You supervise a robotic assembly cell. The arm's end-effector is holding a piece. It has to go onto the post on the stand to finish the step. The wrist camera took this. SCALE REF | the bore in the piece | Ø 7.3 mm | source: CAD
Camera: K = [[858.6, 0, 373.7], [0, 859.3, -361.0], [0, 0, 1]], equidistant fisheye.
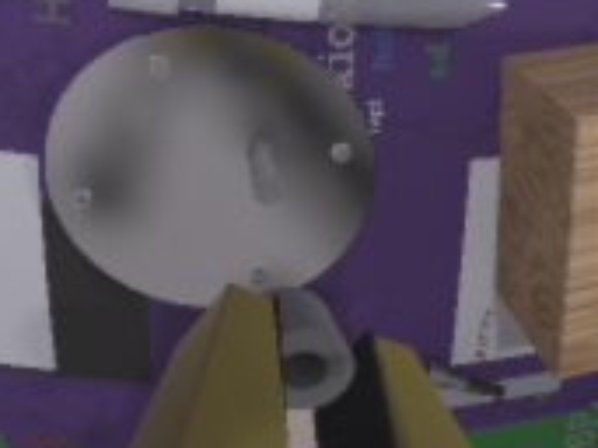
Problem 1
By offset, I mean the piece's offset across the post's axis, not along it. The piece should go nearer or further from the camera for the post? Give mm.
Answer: Nearer, 3 mm.

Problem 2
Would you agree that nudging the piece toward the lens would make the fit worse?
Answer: No

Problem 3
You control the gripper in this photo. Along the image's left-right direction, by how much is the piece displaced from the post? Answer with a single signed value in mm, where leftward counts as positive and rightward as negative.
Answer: +2 mm

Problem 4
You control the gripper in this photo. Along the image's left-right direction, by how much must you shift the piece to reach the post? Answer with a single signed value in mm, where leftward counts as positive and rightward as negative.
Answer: -2 mm

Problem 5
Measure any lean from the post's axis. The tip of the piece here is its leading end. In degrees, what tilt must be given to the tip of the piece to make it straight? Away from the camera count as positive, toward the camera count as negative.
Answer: -7°

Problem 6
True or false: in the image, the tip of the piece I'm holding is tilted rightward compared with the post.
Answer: False

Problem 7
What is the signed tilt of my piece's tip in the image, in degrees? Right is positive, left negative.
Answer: -5°
